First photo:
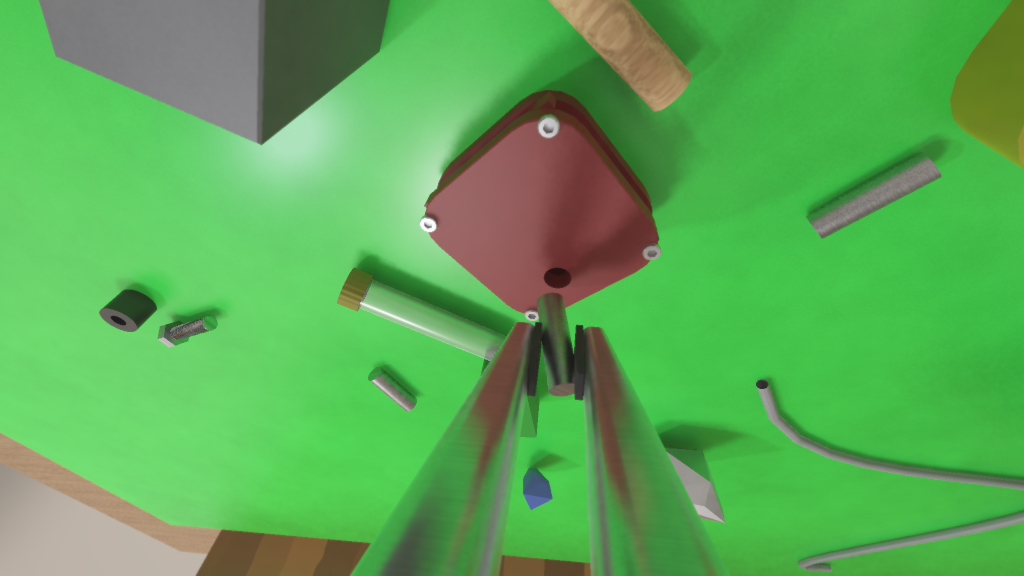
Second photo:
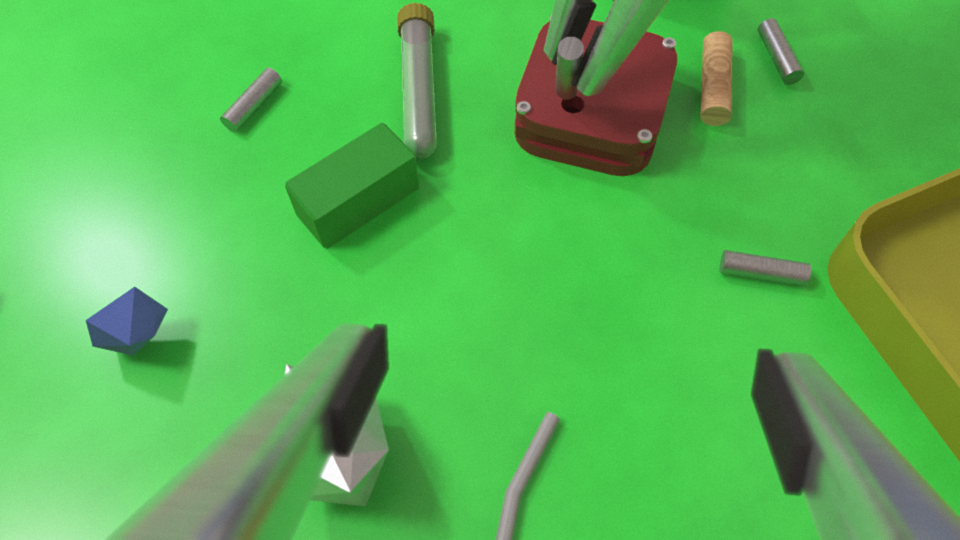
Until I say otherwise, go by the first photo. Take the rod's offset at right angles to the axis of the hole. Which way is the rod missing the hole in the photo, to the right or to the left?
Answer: It's missing it to the left.

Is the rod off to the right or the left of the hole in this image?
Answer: The left

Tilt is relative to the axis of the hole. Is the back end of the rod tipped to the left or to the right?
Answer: right

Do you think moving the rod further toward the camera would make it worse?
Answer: No

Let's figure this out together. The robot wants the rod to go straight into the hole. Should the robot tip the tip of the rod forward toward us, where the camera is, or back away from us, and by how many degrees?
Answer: Back away from us, 10 degrees.

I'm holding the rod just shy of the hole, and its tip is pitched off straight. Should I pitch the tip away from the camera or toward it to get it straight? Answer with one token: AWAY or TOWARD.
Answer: AWAY

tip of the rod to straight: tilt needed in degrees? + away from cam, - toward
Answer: +10°
